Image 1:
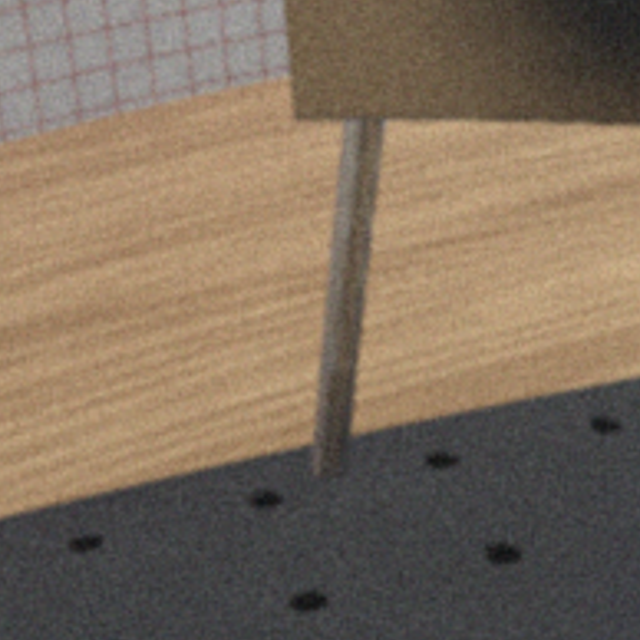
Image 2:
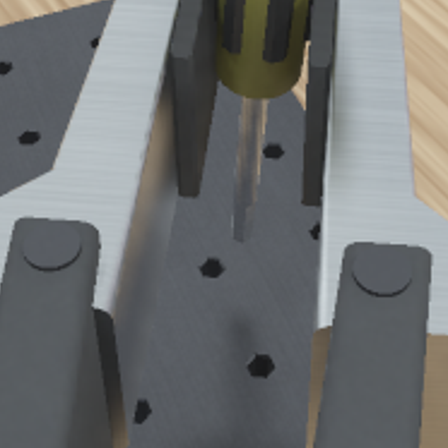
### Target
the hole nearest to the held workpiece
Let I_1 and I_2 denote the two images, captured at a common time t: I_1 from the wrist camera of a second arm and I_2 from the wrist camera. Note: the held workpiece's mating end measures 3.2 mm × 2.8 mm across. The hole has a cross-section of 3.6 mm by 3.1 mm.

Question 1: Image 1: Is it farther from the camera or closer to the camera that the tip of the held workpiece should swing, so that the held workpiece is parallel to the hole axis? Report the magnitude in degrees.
farther, 1°
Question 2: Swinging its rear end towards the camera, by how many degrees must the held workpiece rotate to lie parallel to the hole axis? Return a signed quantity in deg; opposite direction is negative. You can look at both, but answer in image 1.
+1
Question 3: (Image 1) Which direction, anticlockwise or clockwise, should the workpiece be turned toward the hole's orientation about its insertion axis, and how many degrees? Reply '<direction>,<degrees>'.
anticlockwise,15
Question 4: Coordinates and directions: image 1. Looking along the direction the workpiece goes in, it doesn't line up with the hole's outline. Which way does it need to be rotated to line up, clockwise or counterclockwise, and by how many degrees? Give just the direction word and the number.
counterclockwise 15
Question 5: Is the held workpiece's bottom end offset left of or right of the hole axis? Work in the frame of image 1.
right
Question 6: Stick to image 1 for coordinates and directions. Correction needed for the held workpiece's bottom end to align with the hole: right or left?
left
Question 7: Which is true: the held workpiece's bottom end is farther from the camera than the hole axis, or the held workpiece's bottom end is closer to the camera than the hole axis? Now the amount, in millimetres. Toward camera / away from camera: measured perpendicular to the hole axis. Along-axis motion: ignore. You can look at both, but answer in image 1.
farther, 3.8 mm
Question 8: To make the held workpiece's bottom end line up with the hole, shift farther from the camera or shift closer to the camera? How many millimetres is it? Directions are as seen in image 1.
closer, 3.8 mm
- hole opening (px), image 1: (309, 599)
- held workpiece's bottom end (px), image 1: (329, 471)
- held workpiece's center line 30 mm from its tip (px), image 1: (363, 137)
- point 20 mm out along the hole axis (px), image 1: (282, 402)
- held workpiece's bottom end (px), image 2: (241, 233)
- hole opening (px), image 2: (211, 267)
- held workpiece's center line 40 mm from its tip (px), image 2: (258, 61)
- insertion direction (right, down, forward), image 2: [0.00, 0.75, 0.66]
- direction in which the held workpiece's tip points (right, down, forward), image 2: [-0.06, 0.63, 0.77]
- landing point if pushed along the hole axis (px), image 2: (241, 280)
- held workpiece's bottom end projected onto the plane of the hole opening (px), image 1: (341, 570)
